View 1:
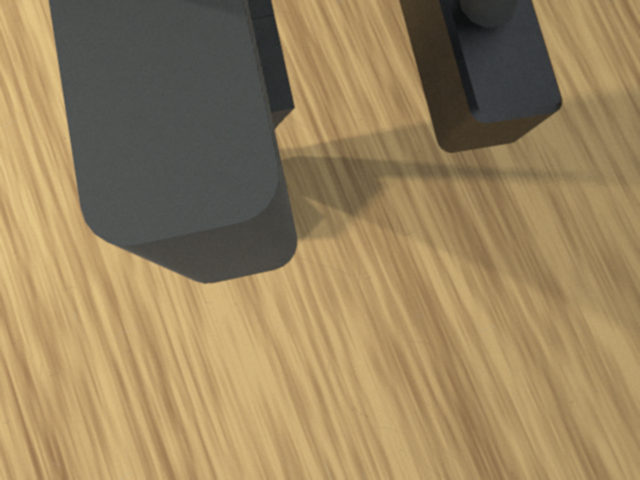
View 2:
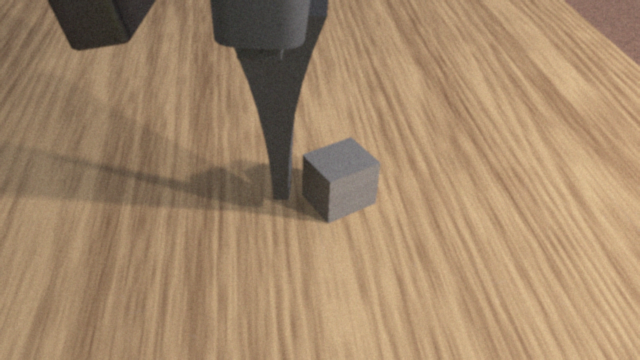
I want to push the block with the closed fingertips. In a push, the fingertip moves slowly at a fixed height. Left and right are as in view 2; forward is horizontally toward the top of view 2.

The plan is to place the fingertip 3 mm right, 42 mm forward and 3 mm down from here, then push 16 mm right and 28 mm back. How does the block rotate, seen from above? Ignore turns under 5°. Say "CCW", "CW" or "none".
CCW
